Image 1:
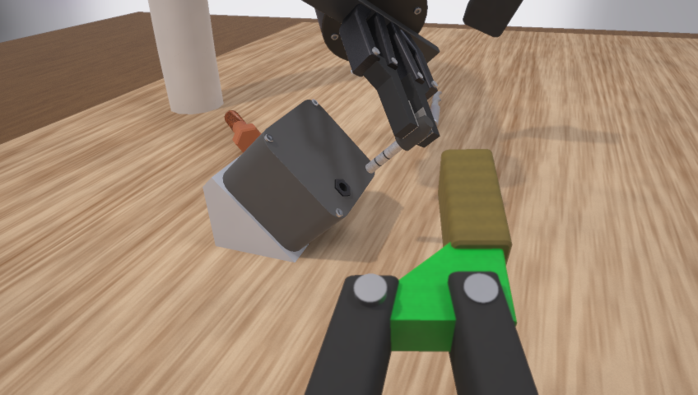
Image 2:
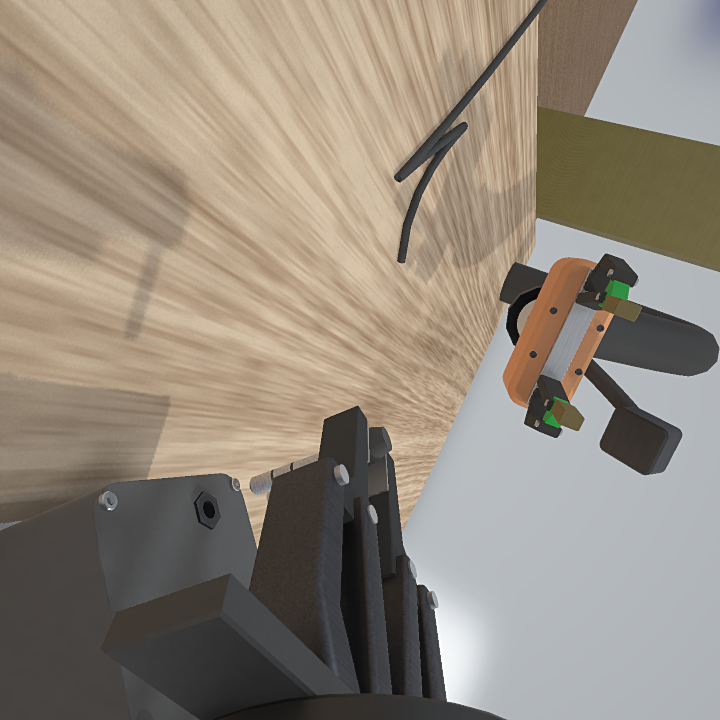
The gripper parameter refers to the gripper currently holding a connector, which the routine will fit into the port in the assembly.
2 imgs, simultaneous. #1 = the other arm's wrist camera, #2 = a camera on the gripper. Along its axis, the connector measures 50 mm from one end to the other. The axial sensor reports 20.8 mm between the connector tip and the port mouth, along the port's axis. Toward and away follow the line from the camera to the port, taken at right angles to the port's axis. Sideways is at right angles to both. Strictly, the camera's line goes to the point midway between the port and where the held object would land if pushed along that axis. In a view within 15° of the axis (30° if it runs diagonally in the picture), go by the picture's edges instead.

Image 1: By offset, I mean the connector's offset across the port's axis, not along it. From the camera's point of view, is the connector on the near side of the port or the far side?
The far side.
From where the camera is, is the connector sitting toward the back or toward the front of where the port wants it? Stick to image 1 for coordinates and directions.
back
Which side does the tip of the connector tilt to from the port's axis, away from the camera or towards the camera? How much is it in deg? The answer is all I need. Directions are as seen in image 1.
Away, 1°
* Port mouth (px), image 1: (343, 187)
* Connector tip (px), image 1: (368, 169)
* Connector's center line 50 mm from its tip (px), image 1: (427, 121)
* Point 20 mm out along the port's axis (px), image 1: (364, 170)
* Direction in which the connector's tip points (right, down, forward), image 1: [-0.64, 0.49, 0.59]
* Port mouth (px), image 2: (208, 509)
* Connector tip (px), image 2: (252, 486)
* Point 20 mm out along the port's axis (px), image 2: (256, 491)
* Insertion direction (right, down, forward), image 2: [-0.89, 0.38, 0.24]
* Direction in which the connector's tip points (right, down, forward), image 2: [-0.90, 0.37, 0.23]
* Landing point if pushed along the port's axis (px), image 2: (203, 506)
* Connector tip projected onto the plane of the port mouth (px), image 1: (346, 186)
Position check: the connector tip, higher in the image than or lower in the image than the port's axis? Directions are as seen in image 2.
Higher
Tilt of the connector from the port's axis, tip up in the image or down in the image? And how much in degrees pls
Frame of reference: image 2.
Up, 1°
